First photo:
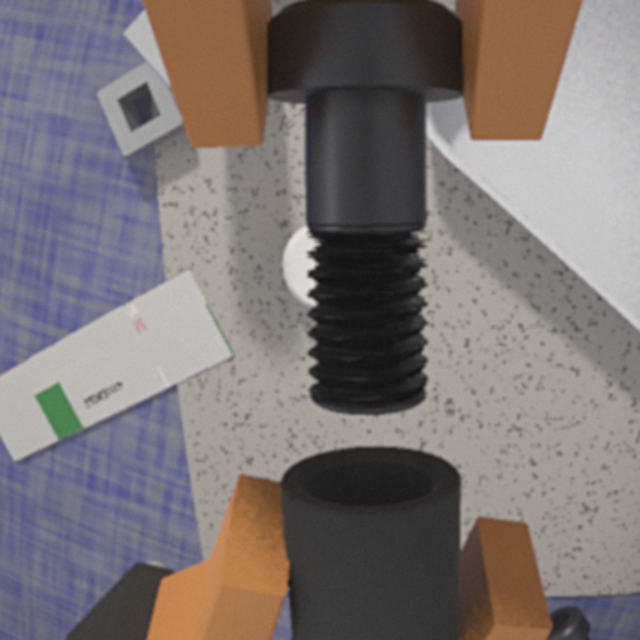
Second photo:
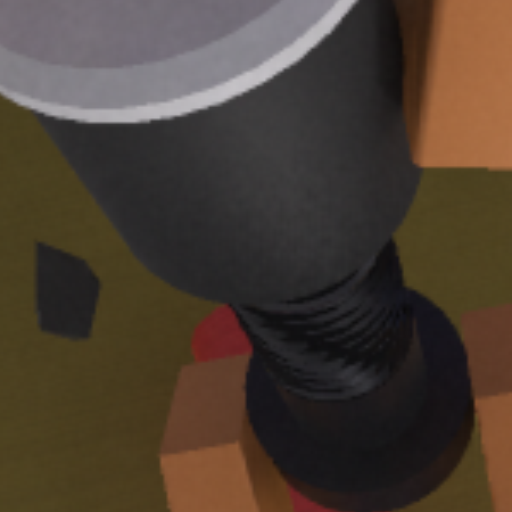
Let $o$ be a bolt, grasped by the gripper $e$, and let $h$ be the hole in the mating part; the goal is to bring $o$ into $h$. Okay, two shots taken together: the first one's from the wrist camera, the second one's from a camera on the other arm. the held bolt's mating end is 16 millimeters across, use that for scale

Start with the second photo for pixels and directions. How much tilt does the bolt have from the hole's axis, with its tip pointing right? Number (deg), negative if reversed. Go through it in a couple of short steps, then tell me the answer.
Tip at [291, 224]
50 mm back along its center line: [369, 414]
If it were straight, that would be at [374, 411]
The difference has a component of 5.6 px left
At about 8.65 px/mm, that's 5.6 / 8.65 = 0.6 mm
Its rear end leans asin(0.6 / 50) = 1° that way, so its tip points right
Final answer: 1
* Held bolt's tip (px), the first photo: [368, 398]
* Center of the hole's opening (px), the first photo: [370, 475]
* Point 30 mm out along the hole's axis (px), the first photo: [364, 255]
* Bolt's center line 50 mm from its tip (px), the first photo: [364, 13]
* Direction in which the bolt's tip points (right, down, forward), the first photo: [0.01, 0.99, 0.11]
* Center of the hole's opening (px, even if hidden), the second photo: [263, 158]
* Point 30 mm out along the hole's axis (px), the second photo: [329, 307]
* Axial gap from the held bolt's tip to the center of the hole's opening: 11.1 mm
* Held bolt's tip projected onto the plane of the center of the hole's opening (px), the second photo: [263, 161]
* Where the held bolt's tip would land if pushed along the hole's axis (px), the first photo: [370, 476]
